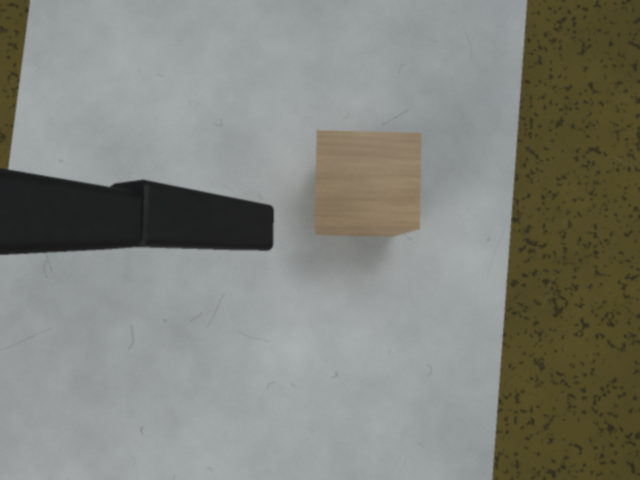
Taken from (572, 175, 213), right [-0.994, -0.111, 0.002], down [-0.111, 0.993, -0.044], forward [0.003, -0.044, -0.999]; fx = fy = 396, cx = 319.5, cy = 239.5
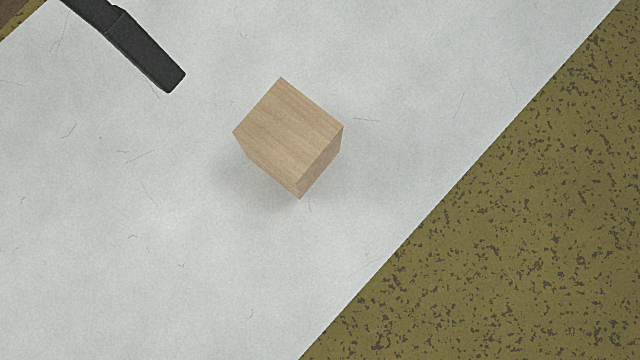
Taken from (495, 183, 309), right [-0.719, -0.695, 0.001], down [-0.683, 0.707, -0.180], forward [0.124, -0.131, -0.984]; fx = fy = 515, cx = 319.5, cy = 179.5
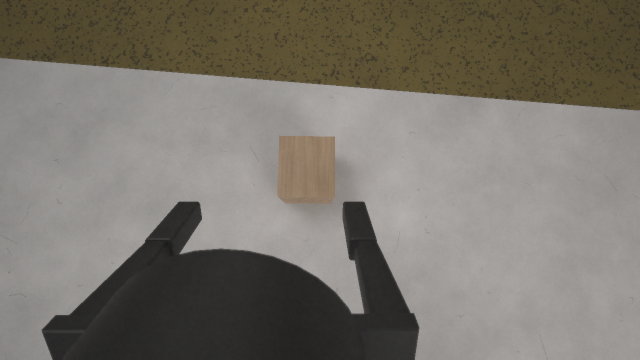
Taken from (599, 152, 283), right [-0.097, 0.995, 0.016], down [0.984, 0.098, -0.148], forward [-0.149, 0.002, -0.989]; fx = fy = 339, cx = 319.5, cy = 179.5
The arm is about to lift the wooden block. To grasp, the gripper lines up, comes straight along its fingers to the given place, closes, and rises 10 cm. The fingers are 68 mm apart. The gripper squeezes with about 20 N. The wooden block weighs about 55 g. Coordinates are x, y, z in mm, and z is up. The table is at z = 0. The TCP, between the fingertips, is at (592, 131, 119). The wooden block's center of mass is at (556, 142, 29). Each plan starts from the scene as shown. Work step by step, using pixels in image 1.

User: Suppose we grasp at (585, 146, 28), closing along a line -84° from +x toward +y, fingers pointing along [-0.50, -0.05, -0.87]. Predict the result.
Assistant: Open fingertips: (299, 265) and (300, 121)
Their height above the table: 28 mm
Way in: clear.
Between the pads: nothing. They close 5 mm to the side of it.
Answer: The fingers miss it, and close on air.

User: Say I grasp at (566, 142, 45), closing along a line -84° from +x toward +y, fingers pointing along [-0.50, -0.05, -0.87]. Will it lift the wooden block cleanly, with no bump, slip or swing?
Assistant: Open fingertips: (342, 262) and (344, 104)
Their height above the table: 45 mm
Way in: clear.
The fingers overlap it by 17 mm from their tips.
Width at the pads: 38 mm
Once gripped, the pads press on it head-on.
Weight: about 55 g
Center of mass: (360, 191)
The pads can hold that.
Answer: Yes

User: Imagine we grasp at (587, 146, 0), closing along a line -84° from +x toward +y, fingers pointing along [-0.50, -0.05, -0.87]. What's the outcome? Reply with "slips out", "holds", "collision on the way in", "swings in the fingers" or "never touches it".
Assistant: Open fingertips: (296, 263) and (298, 138)
Their height above the table: 0 mm
Way in: a finger hits the table at (288, 122).
Answer: collision on the way in
